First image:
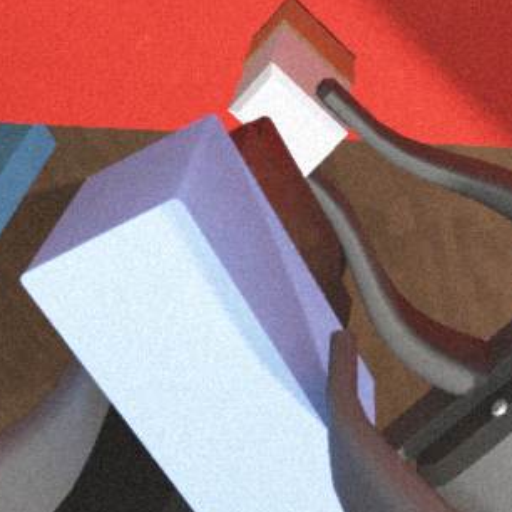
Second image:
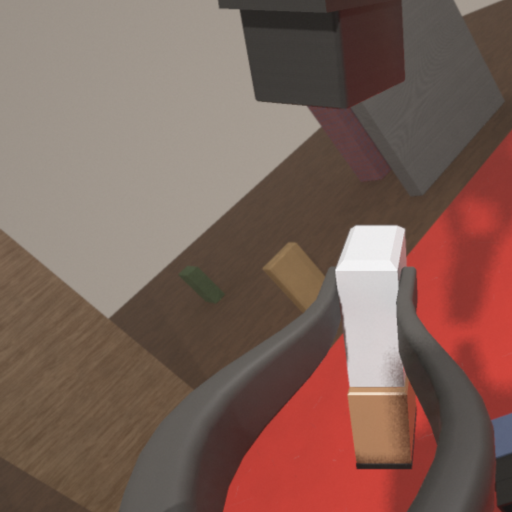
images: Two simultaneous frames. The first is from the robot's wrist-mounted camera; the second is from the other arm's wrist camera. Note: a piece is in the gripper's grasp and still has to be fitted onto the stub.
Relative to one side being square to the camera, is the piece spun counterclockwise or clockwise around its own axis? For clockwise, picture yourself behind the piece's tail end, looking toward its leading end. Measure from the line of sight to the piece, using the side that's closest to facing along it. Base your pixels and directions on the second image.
clockwise
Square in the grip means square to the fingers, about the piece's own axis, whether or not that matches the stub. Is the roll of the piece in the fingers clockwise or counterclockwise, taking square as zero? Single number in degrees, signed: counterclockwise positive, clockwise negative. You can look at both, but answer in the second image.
27
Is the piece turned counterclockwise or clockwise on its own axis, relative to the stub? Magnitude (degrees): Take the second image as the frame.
19° clockwise
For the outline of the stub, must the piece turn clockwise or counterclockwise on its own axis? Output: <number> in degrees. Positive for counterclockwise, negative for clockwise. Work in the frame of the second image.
19
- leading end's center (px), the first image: (258, 204)
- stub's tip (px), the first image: (287, 124)
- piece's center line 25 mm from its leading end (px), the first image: (246, 254)
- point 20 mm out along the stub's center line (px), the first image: (281, 152)
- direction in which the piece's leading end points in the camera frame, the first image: [0.00, -0.52, 0.86]
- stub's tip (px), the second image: (371, 241)
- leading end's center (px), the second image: (335, 89)
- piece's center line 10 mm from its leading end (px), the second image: (330, 44)
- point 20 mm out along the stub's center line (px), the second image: (365, 172)
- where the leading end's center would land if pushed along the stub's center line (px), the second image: (351, 242)
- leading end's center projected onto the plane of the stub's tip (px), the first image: (273, 141)
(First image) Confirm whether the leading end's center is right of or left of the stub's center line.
left
